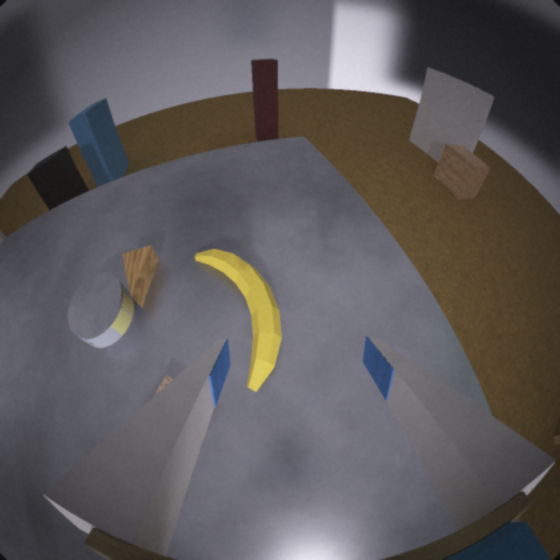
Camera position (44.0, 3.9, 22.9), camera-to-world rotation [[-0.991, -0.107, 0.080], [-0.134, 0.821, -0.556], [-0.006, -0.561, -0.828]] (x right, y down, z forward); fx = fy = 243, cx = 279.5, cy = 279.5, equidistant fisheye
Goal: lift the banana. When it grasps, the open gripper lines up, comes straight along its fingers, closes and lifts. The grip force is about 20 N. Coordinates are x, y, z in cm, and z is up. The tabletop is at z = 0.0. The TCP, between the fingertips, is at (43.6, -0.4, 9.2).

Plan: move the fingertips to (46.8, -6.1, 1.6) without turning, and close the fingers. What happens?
It's held firmly, and lifts cleanly.

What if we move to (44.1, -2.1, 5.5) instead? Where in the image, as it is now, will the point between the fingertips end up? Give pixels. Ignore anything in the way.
(290, 344)

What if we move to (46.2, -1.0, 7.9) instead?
(257, 343)

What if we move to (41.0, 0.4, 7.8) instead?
(336, 373)

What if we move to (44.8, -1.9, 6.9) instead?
(280, 339)
